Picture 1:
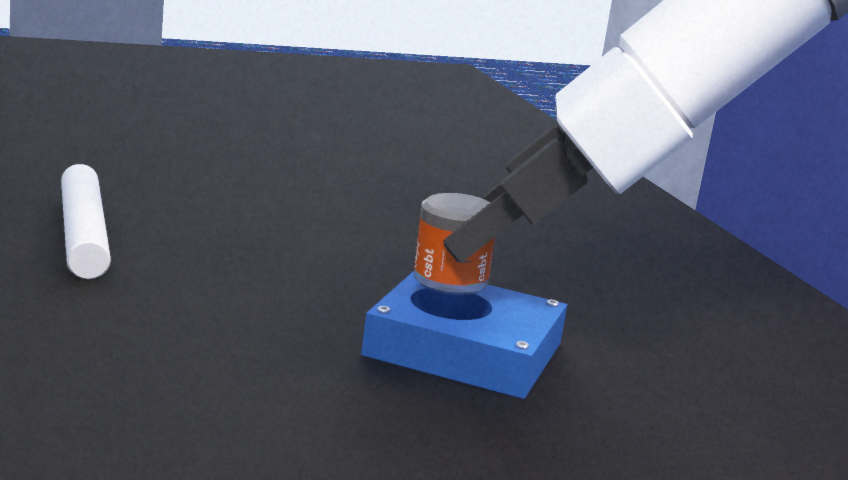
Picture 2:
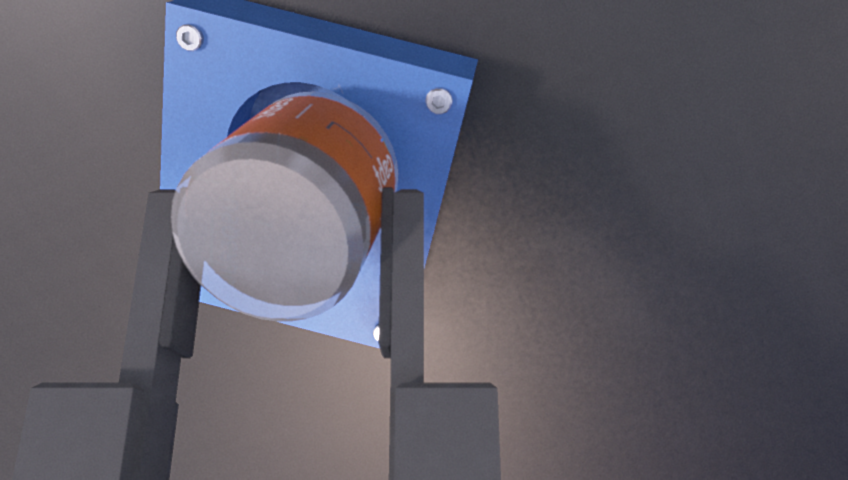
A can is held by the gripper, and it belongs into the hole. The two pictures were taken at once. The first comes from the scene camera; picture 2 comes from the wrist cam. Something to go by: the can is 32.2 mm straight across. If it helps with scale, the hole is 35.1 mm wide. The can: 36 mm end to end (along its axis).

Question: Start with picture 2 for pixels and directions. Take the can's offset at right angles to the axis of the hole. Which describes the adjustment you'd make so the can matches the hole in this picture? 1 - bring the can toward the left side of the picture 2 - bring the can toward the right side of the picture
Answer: 1

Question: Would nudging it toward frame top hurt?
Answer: Yes
